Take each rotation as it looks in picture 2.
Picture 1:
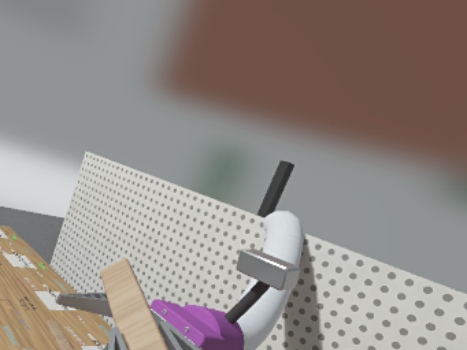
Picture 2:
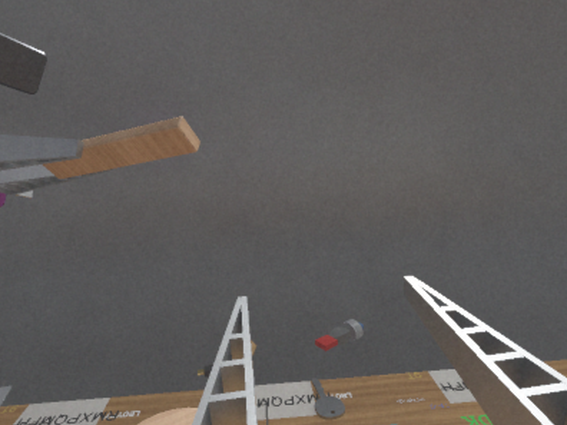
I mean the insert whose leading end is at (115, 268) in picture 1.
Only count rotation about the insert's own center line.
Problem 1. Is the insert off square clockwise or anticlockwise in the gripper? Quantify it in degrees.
Clockwise, 25°
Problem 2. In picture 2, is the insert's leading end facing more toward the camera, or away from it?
Toward
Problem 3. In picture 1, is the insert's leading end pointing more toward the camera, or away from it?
Away
